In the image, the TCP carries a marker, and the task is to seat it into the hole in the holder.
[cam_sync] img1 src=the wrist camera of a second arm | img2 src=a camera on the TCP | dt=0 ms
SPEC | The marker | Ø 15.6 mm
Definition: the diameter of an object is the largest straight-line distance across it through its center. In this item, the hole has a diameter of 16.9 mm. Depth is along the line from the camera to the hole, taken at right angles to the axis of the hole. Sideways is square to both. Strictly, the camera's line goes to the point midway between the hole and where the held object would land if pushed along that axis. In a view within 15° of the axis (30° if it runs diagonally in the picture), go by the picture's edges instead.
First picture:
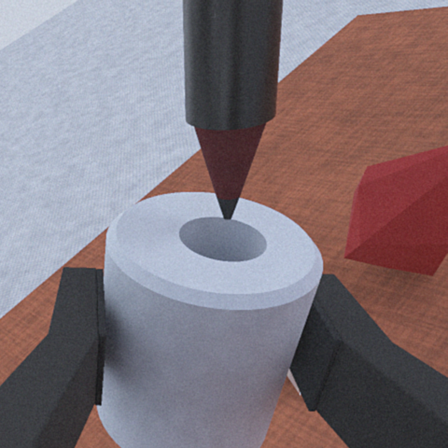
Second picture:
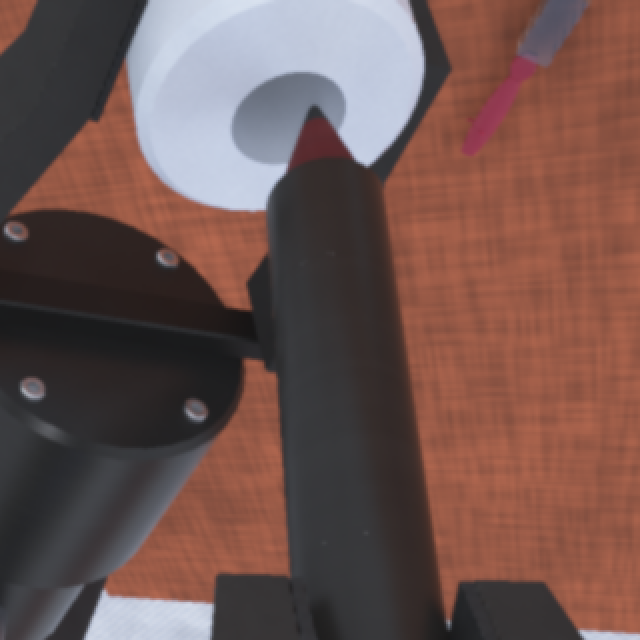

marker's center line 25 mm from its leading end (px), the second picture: (326, 229)
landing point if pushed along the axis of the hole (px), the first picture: (225, 227)
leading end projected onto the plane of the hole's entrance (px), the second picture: (311, 99)
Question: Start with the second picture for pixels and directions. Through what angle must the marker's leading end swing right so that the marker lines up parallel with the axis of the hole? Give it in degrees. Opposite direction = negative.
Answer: -5
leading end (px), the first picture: (227, 218)
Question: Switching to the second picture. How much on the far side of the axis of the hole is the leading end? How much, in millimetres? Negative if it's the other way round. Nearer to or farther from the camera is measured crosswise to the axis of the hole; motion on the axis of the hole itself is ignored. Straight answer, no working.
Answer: -2.3
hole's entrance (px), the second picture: (288, 120)
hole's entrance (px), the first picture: (222, 237)
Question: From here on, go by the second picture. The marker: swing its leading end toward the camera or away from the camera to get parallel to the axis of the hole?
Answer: toward
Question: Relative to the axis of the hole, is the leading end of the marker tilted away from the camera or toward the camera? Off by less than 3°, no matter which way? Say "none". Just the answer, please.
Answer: away
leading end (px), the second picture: (314, 109)
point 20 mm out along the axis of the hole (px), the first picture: (242, 139)
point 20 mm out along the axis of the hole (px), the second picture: (312, 223)
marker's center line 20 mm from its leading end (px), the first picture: (229, 118)
